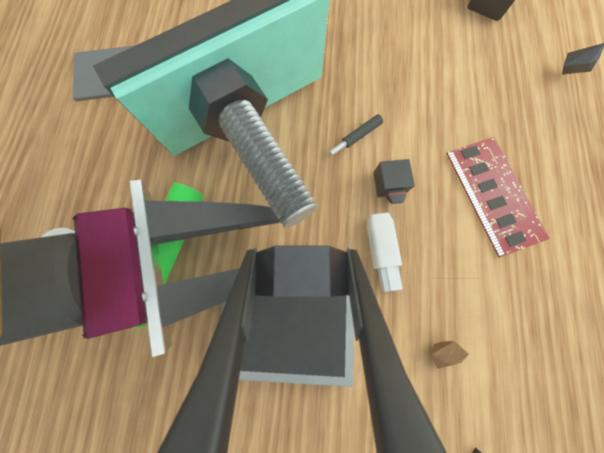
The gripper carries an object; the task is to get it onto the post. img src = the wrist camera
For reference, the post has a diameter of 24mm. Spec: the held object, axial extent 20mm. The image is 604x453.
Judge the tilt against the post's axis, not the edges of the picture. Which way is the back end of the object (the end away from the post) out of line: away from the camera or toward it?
Toward it

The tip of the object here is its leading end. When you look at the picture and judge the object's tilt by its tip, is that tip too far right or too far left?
The tip is too far right.

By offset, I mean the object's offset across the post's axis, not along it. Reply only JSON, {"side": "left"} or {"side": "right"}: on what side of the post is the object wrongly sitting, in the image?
{"side": "left"}

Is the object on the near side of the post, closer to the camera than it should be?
Yes
